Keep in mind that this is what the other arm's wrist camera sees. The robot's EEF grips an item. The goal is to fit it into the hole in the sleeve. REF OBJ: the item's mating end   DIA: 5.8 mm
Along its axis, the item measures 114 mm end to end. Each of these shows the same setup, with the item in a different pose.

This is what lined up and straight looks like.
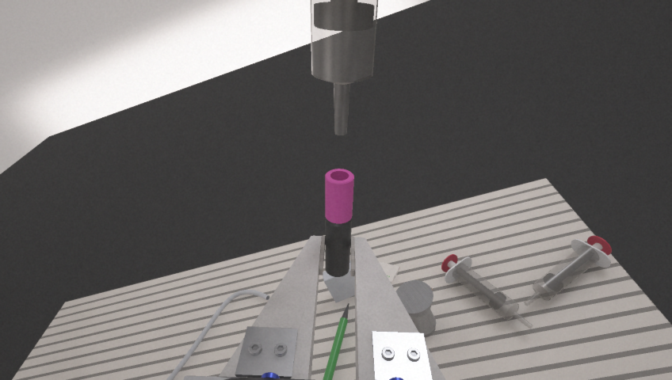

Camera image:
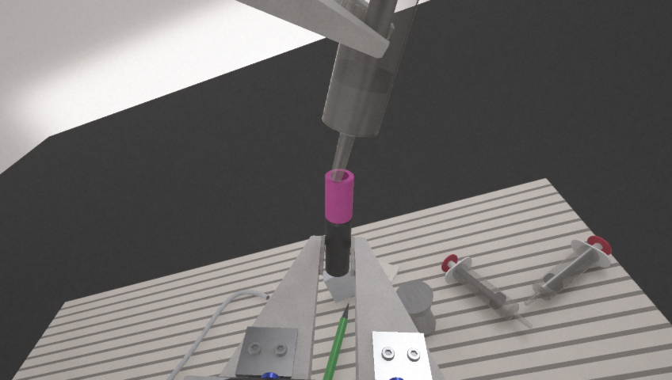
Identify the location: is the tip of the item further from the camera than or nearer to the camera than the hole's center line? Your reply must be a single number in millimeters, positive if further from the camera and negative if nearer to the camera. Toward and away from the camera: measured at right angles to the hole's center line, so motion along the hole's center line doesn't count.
-5.3

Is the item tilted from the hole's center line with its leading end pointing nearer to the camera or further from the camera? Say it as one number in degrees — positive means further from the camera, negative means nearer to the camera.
-6

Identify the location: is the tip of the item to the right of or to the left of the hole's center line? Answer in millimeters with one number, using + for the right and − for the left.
-1.5

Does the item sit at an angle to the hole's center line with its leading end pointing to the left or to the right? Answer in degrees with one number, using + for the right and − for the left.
-12

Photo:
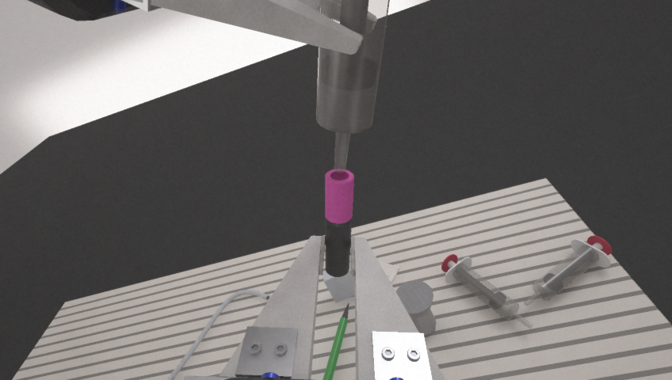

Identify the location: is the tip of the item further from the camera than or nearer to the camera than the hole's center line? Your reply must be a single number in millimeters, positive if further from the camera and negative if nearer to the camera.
2.1

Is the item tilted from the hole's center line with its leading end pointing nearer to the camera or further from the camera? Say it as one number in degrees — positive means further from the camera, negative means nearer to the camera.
3

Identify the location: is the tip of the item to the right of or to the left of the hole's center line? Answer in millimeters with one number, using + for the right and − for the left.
0.0

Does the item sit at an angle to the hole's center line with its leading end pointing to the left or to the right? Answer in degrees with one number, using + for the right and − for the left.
-3

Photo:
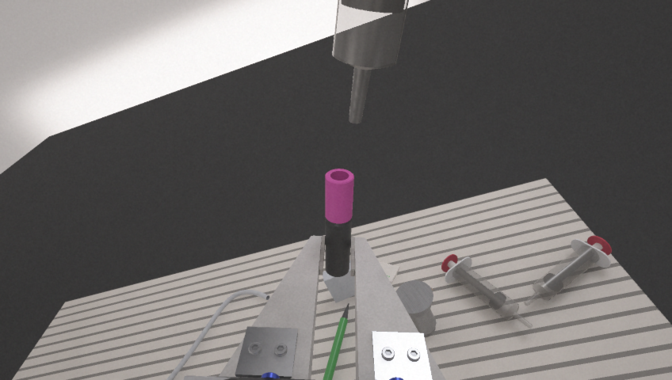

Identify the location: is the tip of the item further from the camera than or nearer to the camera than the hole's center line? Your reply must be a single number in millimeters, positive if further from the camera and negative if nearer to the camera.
-3.0

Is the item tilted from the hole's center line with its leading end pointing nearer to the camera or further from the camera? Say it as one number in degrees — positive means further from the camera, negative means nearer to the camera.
1

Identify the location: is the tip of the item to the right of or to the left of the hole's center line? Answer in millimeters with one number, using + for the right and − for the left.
5.1

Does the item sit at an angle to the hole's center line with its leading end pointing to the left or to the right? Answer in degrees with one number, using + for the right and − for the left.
-5

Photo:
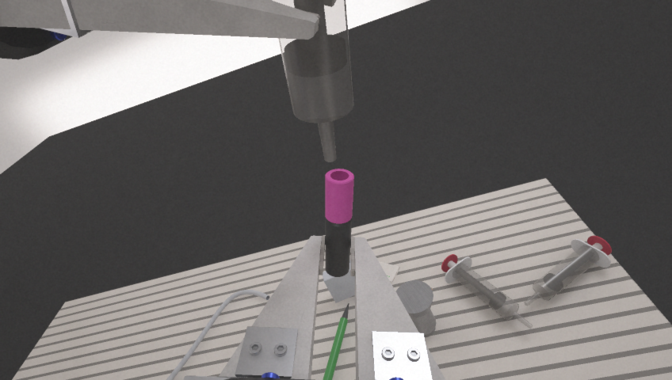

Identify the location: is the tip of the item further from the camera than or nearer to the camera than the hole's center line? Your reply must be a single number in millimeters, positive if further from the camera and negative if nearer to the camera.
-3.0

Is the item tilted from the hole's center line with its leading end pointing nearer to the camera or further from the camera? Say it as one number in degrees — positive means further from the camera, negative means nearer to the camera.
8

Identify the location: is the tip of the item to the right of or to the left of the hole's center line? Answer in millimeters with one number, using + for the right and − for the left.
-3.8

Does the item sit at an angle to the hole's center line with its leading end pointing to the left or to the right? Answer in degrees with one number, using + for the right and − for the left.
7

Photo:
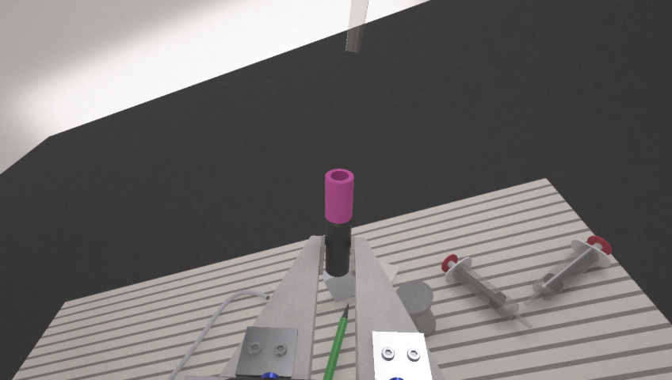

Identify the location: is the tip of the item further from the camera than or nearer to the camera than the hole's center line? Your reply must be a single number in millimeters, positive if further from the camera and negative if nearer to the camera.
-0.5

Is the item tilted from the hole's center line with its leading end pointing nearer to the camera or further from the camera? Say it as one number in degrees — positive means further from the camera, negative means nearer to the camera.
-14

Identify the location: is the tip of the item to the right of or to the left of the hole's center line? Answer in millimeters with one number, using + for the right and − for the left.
3.2

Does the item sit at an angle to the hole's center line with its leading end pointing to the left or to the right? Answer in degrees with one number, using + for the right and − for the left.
-7

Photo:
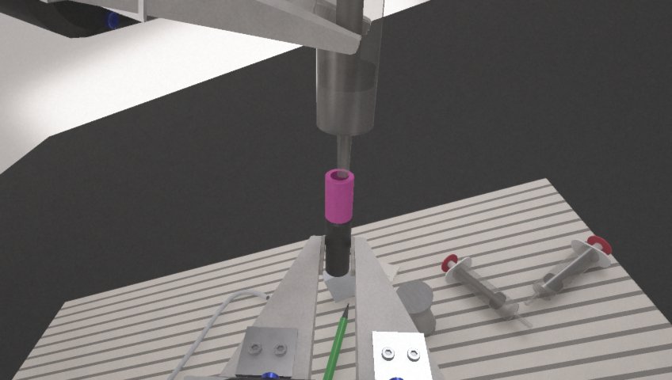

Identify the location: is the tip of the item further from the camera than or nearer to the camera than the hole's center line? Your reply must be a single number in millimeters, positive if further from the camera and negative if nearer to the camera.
-0.8

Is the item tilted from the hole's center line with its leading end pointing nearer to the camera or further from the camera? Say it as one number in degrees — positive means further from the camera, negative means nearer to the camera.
1

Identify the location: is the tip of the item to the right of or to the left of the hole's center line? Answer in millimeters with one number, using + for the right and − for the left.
1.3

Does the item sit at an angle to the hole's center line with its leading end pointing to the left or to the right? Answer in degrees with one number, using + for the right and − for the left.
-1

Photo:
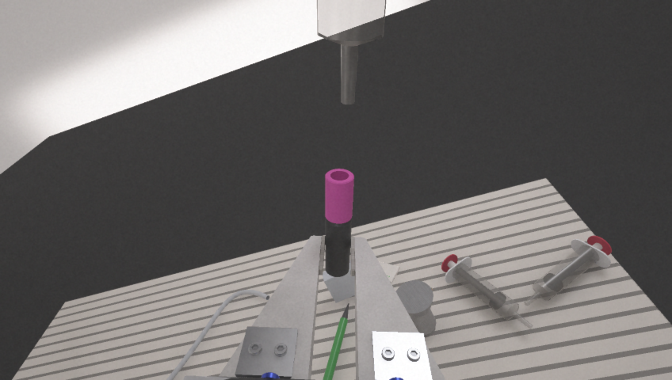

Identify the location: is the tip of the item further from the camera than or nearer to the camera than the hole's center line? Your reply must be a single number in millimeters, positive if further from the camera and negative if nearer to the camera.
-3.0

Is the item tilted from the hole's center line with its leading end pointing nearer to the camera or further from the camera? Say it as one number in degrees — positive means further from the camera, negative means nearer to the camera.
0

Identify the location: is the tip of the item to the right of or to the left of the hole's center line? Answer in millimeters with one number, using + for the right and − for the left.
2.2

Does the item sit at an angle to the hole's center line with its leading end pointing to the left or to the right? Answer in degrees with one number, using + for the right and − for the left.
0
